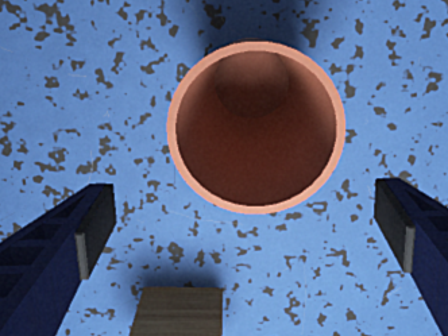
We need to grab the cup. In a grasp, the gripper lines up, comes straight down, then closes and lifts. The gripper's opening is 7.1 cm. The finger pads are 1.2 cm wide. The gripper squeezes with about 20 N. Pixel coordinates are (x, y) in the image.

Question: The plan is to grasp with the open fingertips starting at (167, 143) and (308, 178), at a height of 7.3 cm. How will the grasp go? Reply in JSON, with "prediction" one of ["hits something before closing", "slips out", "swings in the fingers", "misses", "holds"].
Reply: {"prediction": "slips out"}
